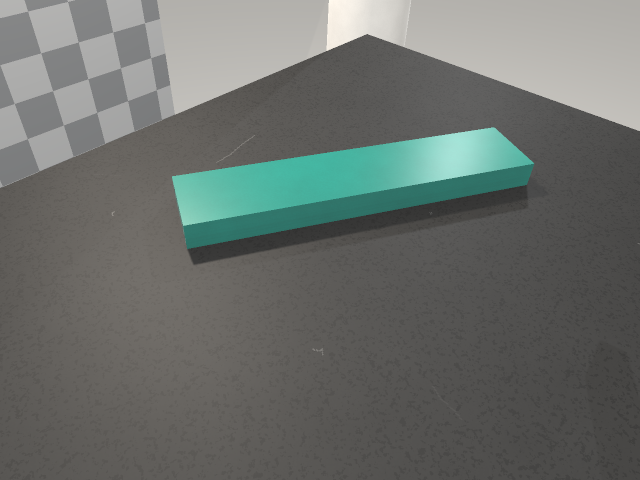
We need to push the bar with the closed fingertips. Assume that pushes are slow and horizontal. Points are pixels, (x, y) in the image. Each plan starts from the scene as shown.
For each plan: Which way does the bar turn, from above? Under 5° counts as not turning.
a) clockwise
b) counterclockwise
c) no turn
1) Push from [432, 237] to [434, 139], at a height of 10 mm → b
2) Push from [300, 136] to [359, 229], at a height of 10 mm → b
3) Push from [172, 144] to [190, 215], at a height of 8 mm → b
